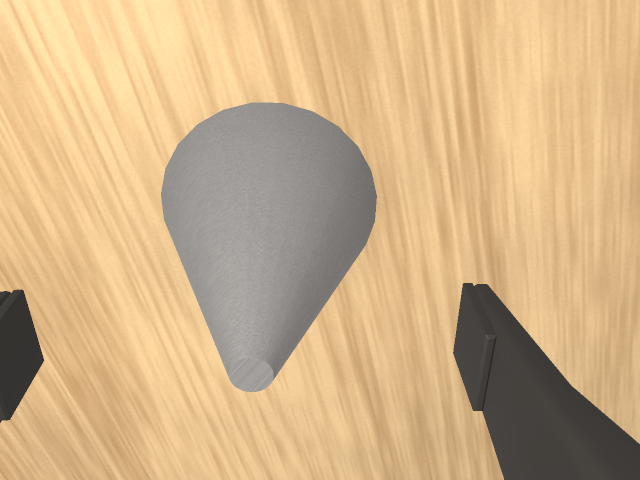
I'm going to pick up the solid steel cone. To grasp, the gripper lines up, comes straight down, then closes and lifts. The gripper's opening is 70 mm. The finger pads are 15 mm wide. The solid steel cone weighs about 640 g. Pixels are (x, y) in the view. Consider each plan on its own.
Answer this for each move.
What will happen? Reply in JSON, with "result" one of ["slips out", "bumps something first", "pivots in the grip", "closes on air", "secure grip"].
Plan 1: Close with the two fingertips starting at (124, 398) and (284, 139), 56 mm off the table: {"result": "slips out"}
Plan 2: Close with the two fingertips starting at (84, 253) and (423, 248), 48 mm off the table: {"result": "slips out"}
